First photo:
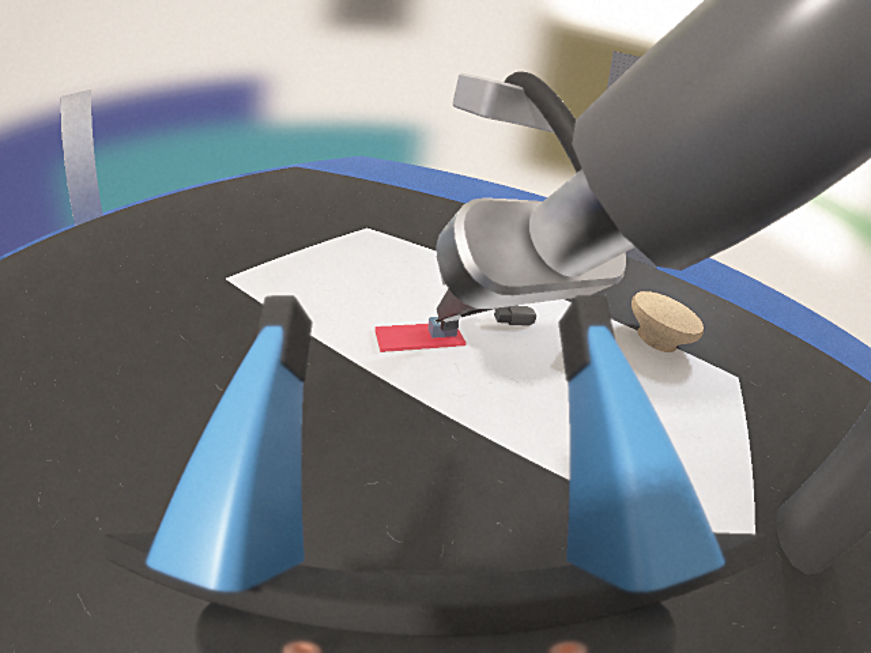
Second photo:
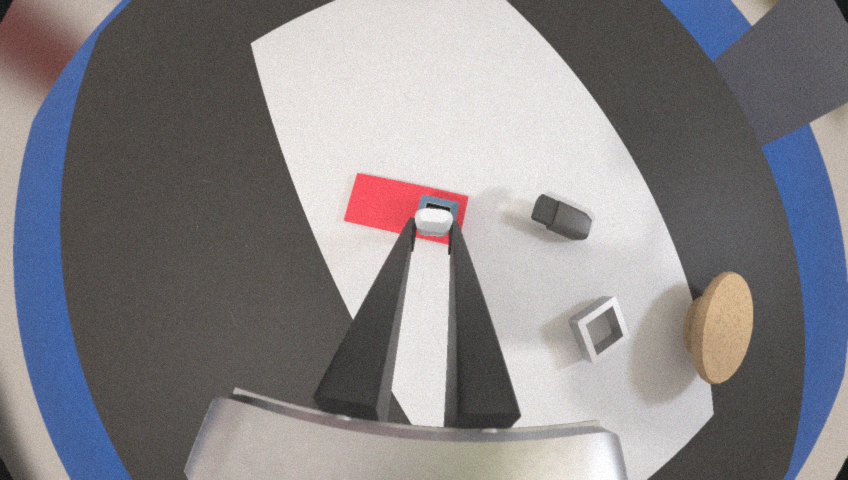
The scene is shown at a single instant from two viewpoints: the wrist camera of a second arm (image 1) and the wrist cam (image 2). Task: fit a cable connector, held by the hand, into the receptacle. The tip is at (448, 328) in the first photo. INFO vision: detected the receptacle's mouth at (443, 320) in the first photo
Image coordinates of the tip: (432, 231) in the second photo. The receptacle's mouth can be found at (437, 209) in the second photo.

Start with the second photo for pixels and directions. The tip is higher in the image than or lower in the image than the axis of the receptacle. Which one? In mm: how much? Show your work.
Tip at (432, 231), receptacle at (437, 209)
Gap along the axis ≈ 1.0 mm
Pushed straight in, it lands at (432, 232)
Its miss has a component of 22.9 px toward the bottom of the picture
Scale that way ≈ 1.61 px/mm
Offset = 22.9 / 1.61 = 14.2 mm
Answer: 14.2 mm lower

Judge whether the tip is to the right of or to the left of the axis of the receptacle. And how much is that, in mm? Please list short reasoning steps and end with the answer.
Tip at (432, 231), receptacle at (437, 209)
Gap along the axis ≈ 1.0 mm
Pushed straight in, it lands at (432, 232)
Its miss has a component of 5.5 px to the left
Scale that way ≈ 1.64 px/mm
Offset = 5.5 / 1.64 = 3.4 mm
Answer: 3.4 mm left

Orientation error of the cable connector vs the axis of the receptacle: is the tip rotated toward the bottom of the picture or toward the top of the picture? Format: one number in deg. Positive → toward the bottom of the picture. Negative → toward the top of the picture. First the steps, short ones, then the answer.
Tip at (432, 231)
30 mm back along its center line: (433, 222)
If it were straight, that would be at (433, 222)
The difference has a component of 0.0 px toward the top of the picture
At about 1.96 px/mm, that's 0.0 / 1.96 = 0.0 mm
Its top leans asin(0.0 / 30) = 0° that way
Answer: 0

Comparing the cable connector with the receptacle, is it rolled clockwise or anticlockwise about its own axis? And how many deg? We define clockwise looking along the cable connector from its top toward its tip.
8 deg anticlockwise
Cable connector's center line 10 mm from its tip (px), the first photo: (450, 319)
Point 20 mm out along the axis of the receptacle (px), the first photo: (446, 301)
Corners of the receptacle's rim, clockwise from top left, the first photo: (435, 319), (450, 318), (452, 322), (436, 322)
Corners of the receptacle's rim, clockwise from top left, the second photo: (426, 202), (451, 207), (449, 216), (424, 211)
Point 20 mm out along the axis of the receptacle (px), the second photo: (439, 200)
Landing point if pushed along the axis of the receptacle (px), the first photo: (448, 329)
